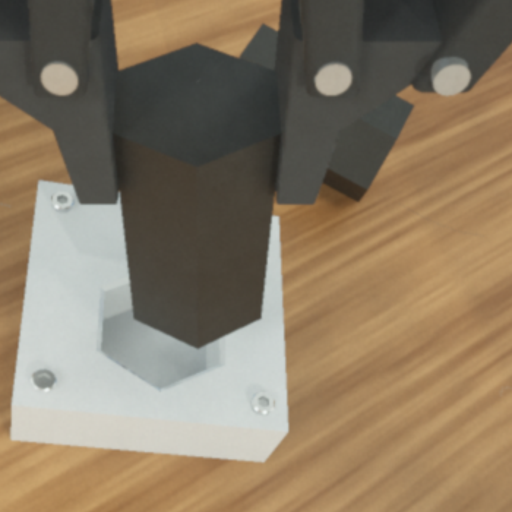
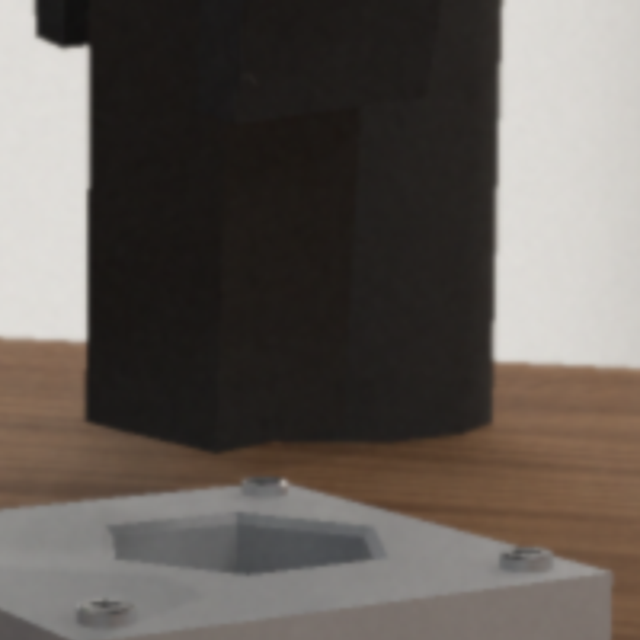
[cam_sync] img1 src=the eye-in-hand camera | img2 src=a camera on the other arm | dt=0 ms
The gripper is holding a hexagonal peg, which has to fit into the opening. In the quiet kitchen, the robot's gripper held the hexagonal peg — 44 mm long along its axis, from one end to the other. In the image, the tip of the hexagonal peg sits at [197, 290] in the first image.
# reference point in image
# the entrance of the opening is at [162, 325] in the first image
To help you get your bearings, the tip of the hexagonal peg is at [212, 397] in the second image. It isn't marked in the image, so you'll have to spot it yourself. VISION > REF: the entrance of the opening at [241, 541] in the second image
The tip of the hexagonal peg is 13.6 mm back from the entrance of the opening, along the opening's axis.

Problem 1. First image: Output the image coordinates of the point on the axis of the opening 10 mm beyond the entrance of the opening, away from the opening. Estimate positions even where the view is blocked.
[171, 299]
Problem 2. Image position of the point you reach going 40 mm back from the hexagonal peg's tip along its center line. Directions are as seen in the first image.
[196, 123]
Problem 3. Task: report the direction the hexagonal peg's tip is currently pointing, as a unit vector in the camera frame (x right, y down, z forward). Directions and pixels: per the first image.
[-0.01, 0.52, 0.85]
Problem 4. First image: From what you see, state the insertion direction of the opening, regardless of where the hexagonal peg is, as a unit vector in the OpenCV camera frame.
[-0.22, 0.42, 0.88]
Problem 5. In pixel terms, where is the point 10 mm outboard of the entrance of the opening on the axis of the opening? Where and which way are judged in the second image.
[241, 439]
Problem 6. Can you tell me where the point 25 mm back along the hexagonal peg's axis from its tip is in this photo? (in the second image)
[220, 149]
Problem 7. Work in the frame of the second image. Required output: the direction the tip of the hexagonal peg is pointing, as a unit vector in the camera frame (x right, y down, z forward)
[-0.01, 0.93, 0.37]
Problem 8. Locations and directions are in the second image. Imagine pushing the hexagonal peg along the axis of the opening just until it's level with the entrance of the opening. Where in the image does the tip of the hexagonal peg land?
[212, 534]
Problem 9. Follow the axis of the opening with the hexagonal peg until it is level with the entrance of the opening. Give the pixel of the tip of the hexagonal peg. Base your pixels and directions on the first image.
[183, 325]
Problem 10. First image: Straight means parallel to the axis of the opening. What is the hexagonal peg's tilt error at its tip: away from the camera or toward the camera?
The tip is off by 2.3° toward the camera.
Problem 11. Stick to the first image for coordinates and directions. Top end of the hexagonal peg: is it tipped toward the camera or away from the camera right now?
away
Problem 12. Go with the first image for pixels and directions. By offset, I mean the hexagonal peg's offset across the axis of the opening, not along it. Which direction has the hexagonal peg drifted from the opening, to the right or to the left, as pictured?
It has drifted to the right.
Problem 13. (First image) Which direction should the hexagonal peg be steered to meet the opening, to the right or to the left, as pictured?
It should be steered to the left.
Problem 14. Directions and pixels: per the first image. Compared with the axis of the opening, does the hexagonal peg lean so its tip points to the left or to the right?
right
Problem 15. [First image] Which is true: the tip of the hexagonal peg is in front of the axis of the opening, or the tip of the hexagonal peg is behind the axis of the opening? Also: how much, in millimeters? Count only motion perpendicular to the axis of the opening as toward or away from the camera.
behind, 1.8 mm
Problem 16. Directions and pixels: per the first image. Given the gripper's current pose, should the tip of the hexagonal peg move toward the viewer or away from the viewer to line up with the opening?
toward
